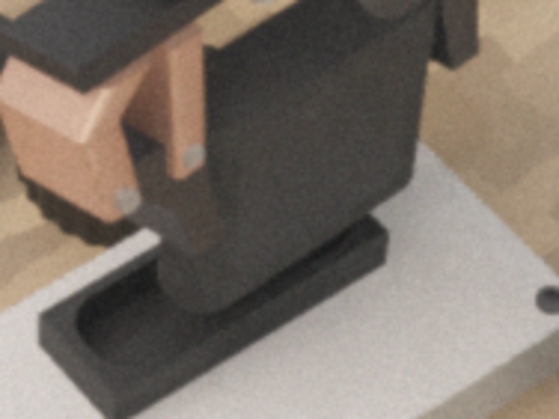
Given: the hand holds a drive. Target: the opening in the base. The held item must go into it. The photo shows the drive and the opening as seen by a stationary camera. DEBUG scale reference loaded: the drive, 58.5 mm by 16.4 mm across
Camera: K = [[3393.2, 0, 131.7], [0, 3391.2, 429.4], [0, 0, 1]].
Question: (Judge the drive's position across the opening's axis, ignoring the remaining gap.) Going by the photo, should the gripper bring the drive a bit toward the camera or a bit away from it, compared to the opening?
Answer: A bit toward the camera, 12.0 mm.

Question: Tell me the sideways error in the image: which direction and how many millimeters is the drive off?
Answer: Right, 13.0 mm

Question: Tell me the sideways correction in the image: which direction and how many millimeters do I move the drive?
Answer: Left, 13.0 mm

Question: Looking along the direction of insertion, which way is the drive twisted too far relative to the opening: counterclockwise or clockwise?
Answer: counterclockwise

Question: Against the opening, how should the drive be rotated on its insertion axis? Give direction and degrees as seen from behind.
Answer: Clockwise 2°

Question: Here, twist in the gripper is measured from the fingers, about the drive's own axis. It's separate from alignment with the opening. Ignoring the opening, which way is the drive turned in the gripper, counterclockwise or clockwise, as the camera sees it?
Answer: It's turned clockwise in the gripper.

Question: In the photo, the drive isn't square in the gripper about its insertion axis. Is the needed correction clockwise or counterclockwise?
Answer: Counterclockwise
